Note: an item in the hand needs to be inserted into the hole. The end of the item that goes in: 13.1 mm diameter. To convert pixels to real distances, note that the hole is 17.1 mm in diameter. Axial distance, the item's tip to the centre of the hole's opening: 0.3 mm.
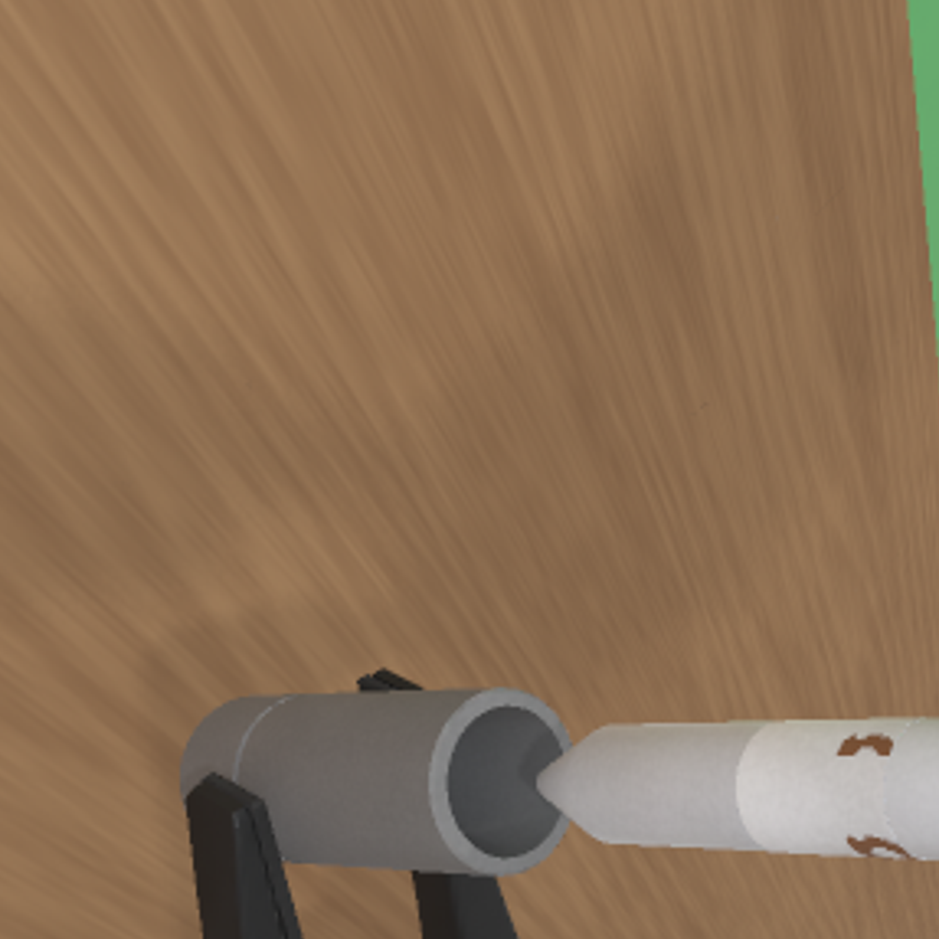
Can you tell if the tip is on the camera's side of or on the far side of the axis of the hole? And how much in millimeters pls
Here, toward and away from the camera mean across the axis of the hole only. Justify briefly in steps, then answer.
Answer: Tip at [548, 782], hole at [509, 781]
Gap along the axis ≈ 0.3 mm
Pushed straight in, it lands at [546, 782]
Its miss has a component of 36.7 px away from the camera
Scale that way ≈ 6.86 px/mm
Offset = 36.7 / 6.86 = 5.3 mm
Answer: far side, 5.3 mm
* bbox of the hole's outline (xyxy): [447, 705, 567, 857]
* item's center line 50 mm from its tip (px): [882, 788]
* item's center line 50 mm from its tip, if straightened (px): [909, 789]
